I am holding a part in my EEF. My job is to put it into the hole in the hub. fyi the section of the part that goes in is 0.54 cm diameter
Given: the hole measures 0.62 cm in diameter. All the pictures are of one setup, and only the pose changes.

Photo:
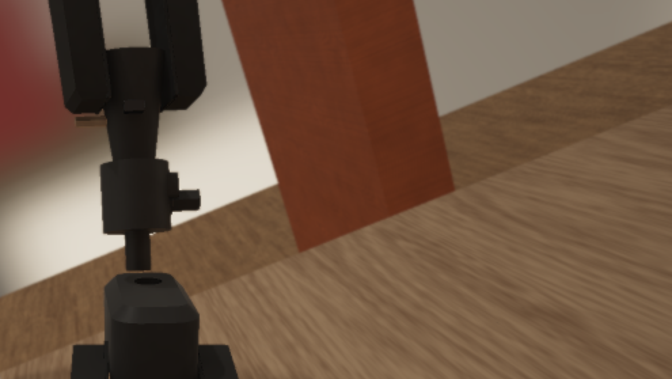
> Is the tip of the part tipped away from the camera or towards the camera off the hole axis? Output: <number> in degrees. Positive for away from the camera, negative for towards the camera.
-15
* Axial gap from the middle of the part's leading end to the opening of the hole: 2.5 mm

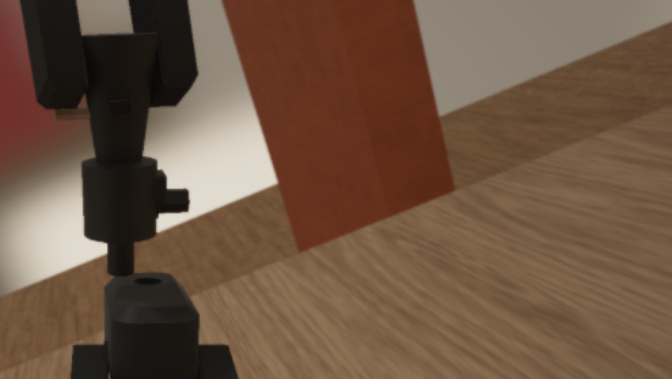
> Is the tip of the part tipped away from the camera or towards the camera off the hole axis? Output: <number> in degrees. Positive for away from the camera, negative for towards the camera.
+5
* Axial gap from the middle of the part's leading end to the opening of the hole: 3.7 mm

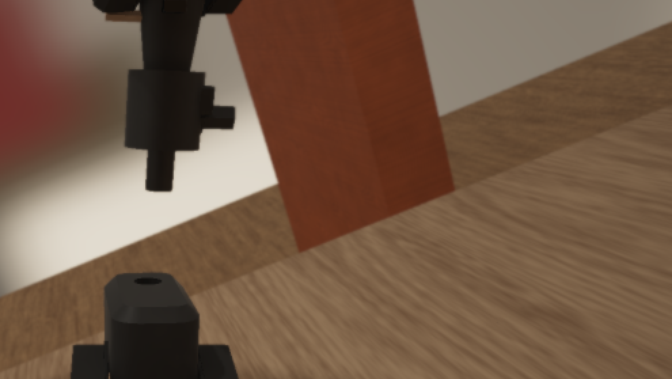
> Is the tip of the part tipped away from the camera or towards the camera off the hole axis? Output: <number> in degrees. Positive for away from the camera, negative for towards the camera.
0
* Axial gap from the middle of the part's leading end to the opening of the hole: 19.7 mm

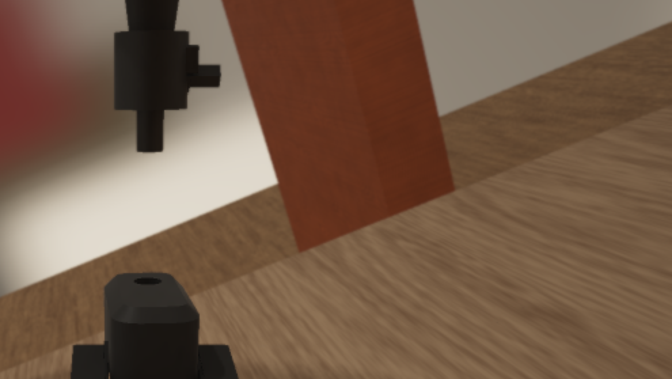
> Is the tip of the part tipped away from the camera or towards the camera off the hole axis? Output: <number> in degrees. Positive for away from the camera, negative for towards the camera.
0
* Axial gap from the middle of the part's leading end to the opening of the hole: 26.6 mm

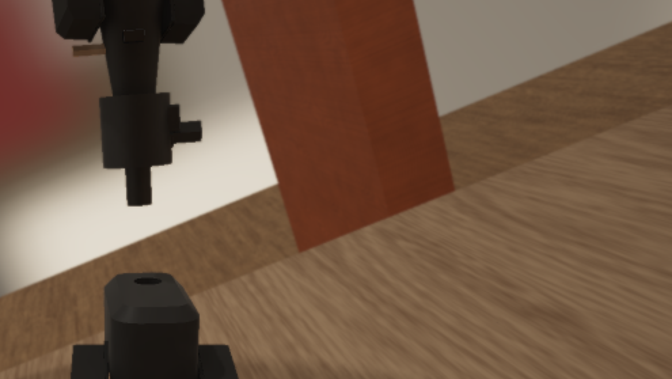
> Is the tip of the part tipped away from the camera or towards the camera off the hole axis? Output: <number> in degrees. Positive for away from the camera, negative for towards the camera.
-2
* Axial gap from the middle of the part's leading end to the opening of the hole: 15.3 mm

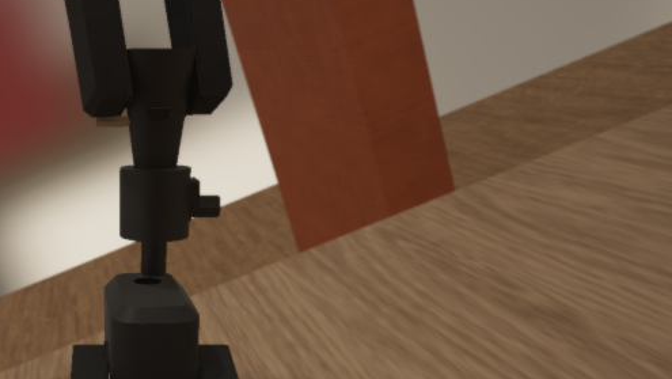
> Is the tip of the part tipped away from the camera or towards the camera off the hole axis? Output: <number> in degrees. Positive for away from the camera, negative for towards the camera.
0
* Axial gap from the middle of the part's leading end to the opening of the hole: 1.5 mm

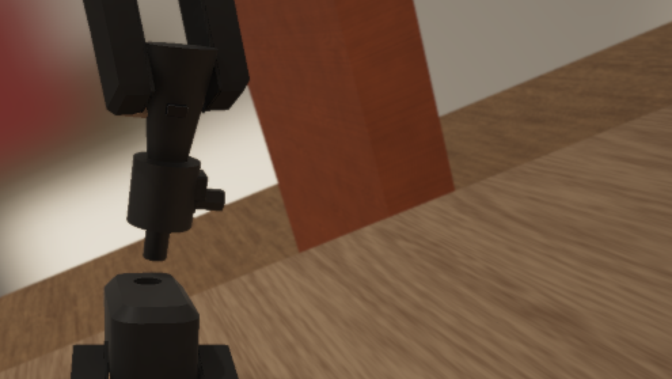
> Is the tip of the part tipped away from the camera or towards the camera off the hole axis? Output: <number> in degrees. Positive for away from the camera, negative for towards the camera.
+7
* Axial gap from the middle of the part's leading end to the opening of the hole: 2.8 mm

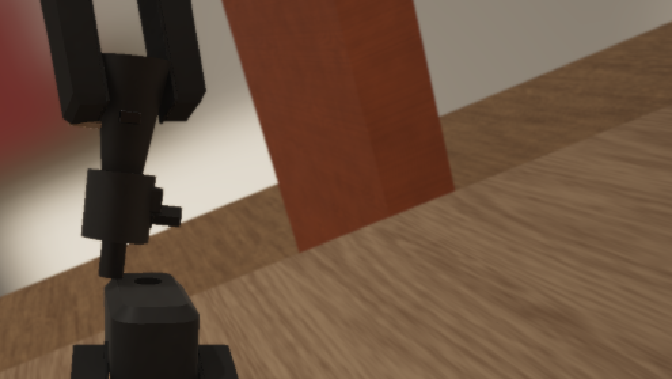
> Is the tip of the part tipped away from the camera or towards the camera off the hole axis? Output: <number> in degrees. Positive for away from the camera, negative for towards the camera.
-6
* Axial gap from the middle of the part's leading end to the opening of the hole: 0.5 mm
